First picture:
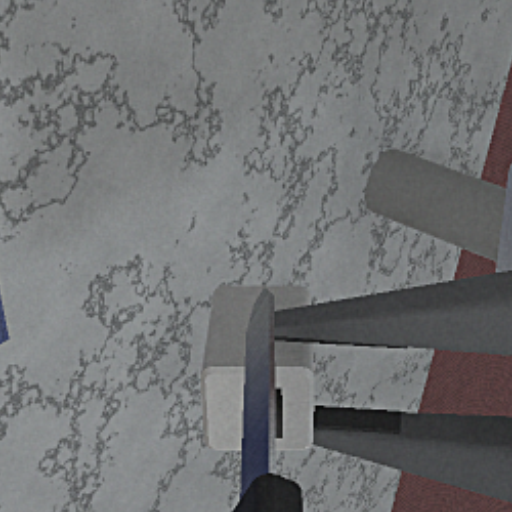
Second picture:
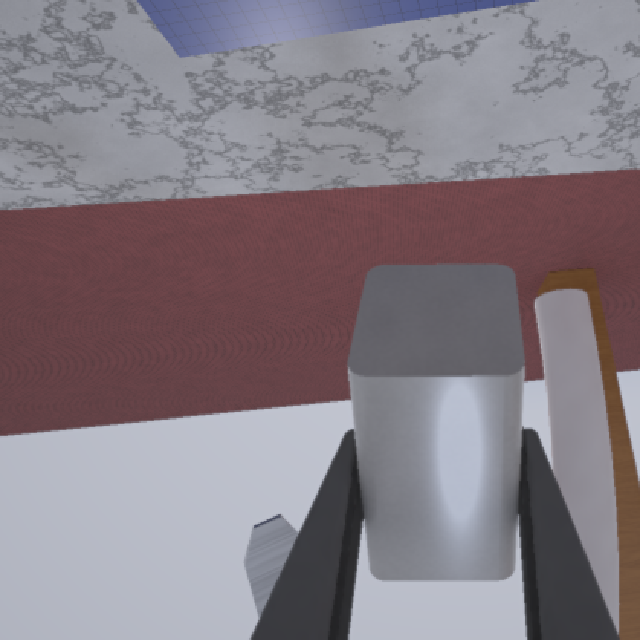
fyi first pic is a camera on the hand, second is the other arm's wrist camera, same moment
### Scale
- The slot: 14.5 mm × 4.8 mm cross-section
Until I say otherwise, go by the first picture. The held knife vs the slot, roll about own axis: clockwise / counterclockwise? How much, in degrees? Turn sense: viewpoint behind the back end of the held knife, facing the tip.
clockwise, 29°

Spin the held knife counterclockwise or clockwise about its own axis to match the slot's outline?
counterclockwise

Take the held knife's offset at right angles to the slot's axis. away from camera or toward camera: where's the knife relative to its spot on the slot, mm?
toward camera, 32 mm

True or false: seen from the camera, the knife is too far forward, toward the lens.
True

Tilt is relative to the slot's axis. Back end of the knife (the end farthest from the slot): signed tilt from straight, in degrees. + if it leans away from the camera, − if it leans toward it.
2°

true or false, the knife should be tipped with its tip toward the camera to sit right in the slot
false

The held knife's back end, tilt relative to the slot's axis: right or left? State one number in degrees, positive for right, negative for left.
1

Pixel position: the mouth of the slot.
(272, 413)

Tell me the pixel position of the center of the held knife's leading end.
(260, 296)

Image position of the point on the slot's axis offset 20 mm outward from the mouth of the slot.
(270, 462)

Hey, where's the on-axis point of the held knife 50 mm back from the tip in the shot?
(258, 429)

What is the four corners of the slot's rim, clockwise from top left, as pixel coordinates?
(261, 388), (282, 388), (282, 437), (262, 437)

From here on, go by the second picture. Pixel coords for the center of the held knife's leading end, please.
(267, 520)

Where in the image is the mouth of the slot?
(445, 531)

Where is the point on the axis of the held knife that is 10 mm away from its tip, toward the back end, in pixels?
(275, 558)

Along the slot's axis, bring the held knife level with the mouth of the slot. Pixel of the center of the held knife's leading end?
(266, 520)

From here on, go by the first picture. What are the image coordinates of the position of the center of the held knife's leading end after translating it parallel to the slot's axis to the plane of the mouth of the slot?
(260, 295)
